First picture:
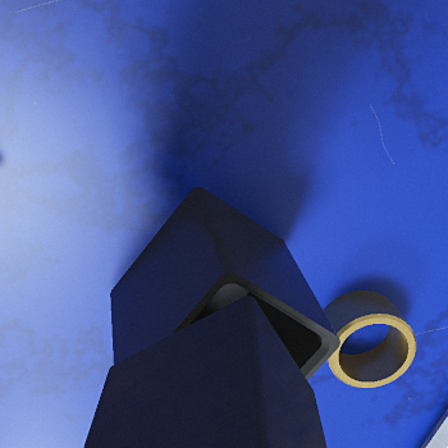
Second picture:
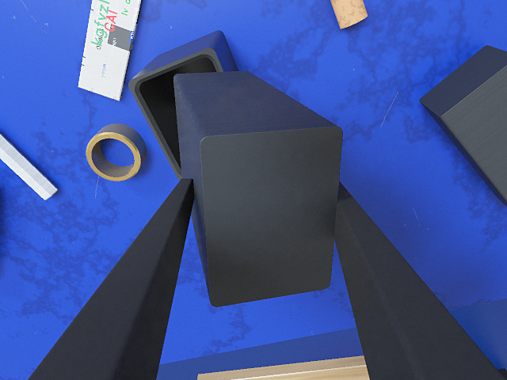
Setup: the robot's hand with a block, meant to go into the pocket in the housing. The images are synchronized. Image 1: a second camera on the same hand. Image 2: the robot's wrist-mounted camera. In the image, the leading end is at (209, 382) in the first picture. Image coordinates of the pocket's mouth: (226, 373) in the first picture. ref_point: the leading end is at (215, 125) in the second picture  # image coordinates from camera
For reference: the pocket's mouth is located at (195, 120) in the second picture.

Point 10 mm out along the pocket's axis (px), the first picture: (233, 399)
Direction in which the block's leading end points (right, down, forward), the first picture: [0.16, -0.19, 0.97]
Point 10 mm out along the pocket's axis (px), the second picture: (192, 128)
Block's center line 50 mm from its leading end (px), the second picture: (239, 165)
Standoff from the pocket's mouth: 11.8 mm
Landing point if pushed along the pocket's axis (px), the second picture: (217, 116)
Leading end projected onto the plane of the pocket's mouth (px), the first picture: (201, 352)

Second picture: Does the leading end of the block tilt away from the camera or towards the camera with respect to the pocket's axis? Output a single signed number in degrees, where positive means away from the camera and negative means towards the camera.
8.9

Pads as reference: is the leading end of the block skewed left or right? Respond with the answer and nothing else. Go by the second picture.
Left

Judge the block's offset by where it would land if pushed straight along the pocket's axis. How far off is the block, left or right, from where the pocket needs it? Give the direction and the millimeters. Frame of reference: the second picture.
8.8 mm right

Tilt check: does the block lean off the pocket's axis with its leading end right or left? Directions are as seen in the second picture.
Left

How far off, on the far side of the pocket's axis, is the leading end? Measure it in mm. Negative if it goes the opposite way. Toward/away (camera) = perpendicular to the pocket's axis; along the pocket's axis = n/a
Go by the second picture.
-5.2

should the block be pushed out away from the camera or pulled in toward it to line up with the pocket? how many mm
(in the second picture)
pushed out away from the camera, 5.2 mm

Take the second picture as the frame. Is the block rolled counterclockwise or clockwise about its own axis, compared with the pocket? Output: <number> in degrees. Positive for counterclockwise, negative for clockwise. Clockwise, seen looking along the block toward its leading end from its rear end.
-21.3

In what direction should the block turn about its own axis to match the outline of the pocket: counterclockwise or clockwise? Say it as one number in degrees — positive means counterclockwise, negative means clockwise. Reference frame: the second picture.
21.3

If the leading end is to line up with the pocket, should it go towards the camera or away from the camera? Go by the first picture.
Away
